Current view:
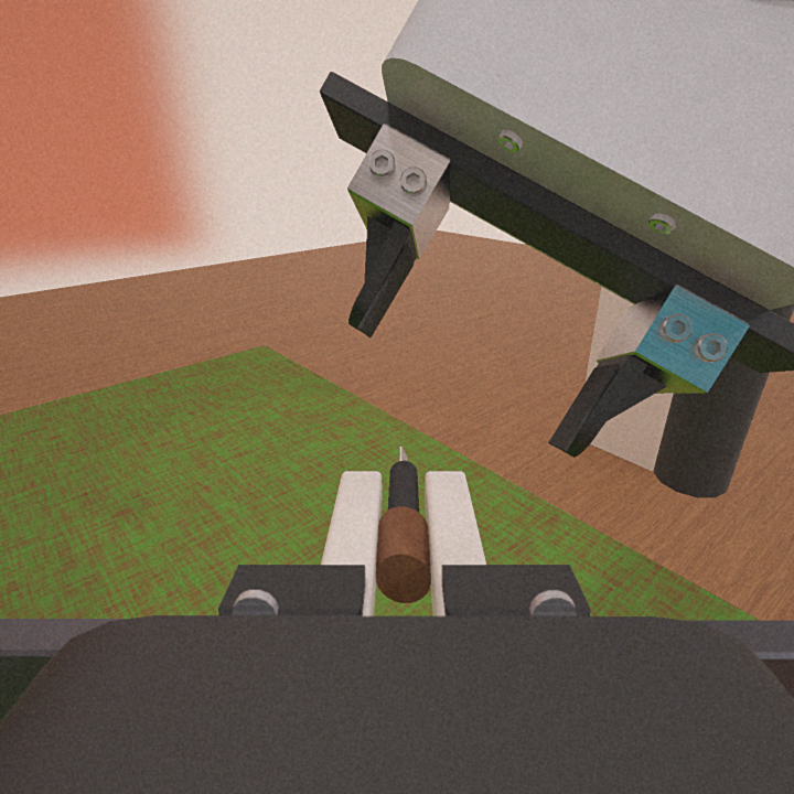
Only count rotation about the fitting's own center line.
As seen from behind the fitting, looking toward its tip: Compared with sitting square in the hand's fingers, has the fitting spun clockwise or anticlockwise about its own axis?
Anticlockwise

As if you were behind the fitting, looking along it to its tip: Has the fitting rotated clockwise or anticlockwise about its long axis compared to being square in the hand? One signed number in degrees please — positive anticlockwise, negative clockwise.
24.0

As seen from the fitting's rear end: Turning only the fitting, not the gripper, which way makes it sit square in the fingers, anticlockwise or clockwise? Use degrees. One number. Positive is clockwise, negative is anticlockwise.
24.0
